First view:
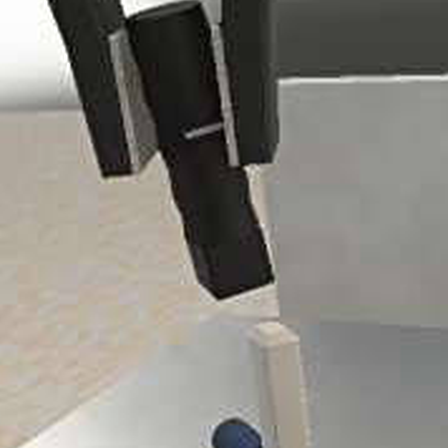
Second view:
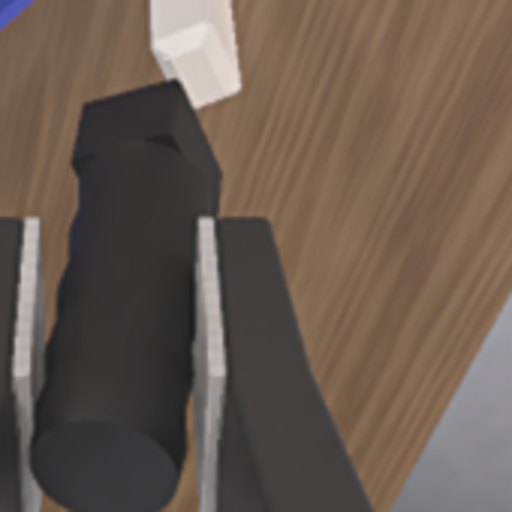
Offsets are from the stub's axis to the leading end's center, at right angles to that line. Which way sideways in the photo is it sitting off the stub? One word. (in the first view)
left
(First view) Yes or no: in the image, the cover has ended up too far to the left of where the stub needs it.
Yes
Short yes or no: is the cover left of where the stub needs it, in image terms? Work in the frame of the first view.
Yes
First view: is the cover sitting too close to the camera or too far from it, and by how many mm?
too close to the camera, 1.4 mm
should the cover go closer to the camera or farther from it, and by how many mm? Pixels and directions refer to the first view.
farther from the camera, 1.4 mm
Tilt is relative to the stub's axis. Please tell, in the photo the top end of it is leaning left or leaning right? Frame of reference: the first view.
left
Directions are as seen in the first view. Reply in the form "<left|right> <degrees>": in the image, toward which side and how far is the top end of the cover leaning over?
left 7
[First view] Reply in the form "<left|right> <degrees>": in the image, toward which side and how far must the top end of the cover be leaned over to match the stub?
right 7
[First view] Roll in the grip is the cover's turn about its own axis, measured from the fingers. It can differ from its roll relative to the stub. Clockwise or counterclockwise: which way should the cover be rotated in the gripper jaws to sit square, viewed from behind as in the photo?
Clockwise
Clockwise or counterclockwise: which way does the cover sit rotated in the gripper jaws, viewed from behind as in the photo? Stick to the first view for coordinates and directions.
Counterclockwise
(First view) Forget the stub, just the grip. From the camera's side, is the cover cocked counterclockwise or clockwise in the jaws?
counterclockwise
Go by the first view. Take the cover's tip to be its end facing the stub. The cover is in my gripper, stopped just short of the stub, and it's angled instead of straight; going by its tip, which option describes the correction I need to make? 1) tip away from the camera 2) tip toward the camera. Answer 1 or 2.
2
